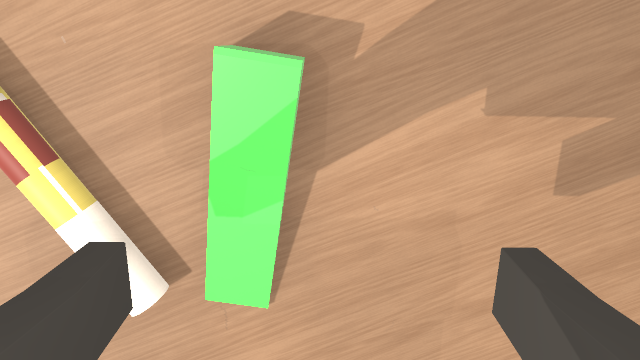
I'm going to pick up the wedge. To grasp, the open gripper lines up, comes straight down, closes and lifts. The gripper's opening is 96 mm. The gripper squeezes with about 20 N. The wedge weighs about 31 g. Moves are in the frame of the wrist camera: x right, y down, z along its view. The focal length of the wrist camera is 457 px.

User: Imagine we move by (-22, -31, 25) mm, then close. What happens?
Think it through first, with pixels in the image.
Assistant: Open fingertips: (92, 160) and (397, 165)
Their height above the table: 16 mm
Way in: clear.
The fingers overlap it by 5 mm from their tips.
Width at the pads: 26 mm
Once gripped, the pads press on it about 15° from head-on.
Weight: about 31 g
Center of mass: (252, 158), 1 mm horizontally from the middle of where it's gripped
The pads can hold that.
Answer: It's held firmly, and lifts cleanly.

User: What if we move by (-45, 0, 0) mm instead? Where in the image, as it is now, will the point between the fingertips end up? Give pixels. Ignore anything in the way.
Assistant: (142, 278)

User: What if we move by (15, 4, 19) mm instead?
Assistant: (364, 279)

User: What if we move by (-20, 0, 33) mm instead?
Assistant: (253, 257)

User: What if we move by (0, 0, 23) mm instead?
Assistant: (314, 263)
